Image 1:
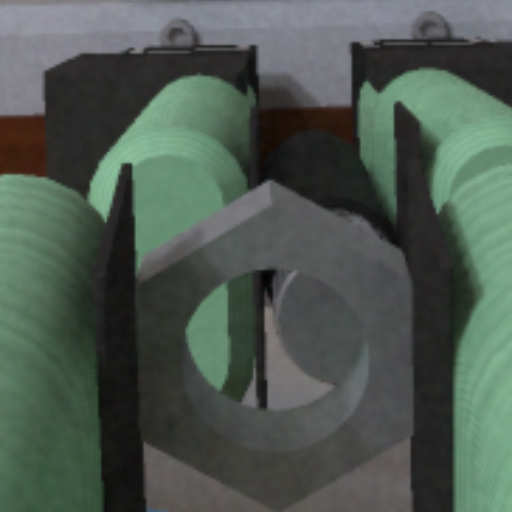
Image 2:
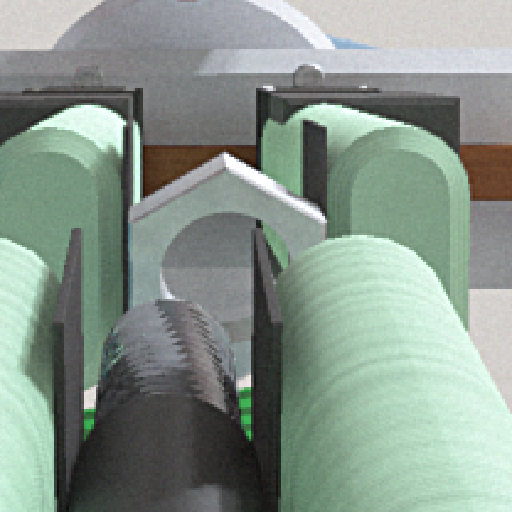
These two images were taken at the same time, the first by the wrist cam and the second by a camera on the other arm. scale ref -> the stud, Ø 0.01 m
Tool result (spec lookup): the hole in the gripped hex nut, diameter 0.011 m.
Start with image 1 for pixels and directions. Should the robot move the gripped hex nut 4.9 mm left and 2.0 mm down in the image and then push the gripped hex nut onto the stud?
Not yet. That move goes the wrong way. Tilt the gripped hex nut's rear end 4 degrees up in the image, pivoting on its leading end. Shift the gripped hex nut 4.9 mm right and 2.0 mm down in the image. Then push it straight on.
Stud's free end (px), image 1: (344, 318)
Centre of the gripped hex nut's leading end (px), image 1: (273, 324)
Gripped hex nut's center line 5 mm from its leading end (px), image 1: (274, 345)
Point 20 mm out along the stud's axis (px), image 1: (356, 374)
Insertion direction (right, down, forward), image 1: [0.03, -0.07, 1.00]
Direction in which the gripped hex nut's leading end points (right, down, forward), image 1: [0.03, -0.15, 0.99]
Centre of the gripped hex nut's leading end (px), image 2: (227, 278)
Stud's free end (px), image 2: (167, 359)
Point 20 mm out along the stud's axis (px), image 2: (167, 286)
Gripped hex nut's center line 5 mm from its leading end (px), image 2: (225, 267)
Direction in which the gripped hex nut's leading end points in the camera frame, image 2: [0.00, 0.15, -0.99]
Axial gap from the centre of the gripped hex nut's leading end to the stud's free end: 14.7 mm
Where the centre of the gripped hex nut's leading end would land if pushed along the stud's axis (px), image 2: (233, 331)
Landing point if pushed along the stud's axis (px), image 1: (273, 288)
